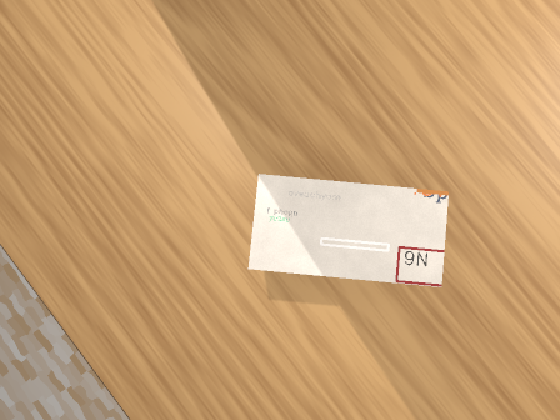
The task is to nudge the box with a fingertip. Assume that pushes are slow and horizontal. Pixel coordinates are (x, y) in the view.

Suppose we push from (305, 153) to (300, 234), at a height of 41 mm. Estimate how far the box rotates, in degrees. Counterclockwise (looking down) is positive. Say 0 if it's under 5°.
31
